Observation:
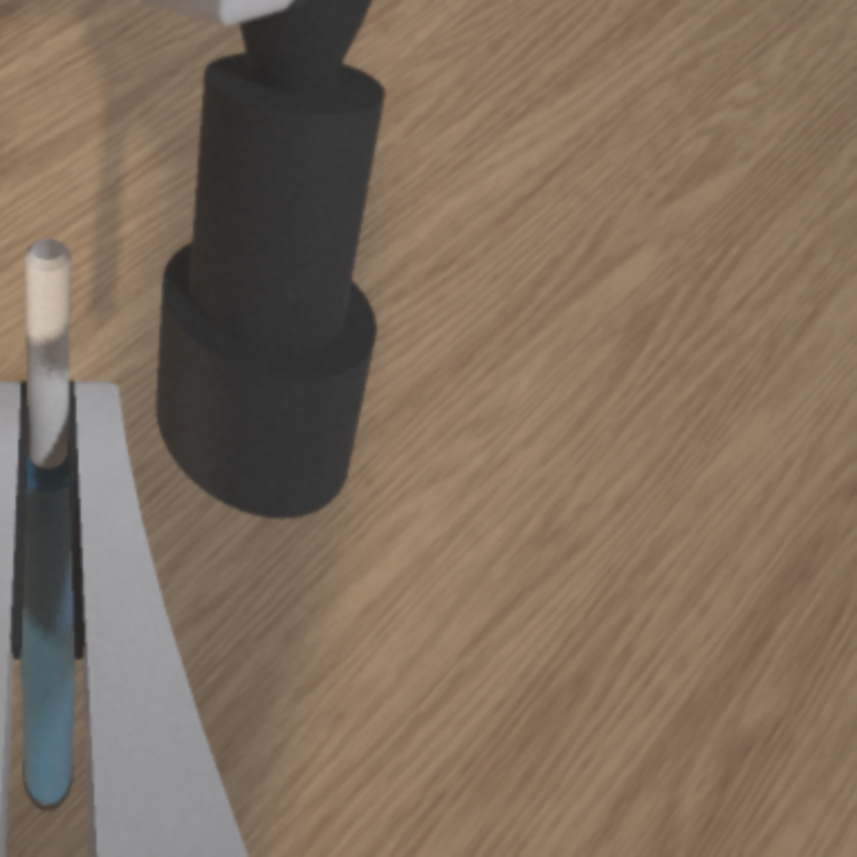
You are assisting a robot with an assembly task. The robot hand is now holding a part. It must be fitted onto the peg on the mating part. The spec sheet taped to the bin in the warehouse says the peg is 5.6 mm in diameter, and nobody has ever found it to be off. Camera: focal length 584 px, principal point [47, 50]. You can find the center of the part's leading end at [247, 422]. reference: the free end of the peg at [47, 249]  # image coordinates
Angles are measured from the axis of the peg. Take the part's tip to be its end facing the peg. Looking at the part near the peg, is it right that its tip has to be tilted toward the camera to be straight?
No
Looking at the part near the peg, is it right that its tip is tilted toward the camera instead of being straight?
Yes
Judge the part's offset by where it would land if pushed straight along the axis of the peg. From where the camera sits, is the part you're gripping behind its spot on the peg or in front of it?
In front
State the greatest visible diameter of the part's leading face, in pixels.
210 px
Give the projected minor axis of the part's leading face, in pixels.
151 px
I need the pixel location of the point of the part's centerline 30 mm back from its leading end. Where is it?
[292, 62]
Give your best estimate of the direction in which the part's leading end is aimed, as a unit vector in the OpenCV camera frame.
[0.02, 0.95, 0.32]
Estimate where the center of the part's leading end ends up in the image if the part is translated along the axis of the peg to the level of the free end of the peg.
[241, 456]
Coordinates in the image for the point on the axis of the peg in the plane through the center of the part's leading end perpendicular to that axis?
[47, 222]
